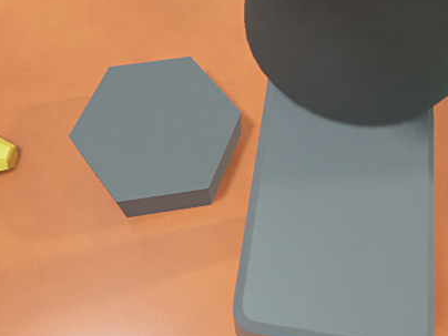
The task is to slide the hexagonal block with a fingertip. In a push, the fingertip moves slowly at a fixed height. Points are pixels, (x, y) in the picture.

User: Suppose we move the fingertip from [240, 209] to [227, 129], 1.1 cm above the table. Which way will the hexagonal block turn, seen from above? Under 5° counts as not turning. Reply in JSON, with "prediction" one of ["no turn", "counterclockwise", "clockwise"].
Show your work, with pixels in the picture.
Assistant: In the picture, it goes mostly up.
The center of mass is at [159, 135].
The push's line passes right of the center of mass.
Pushing up, right of the center of mass, turns it counterclockwise.
Answer: {"prediction": "counterclockwise"}
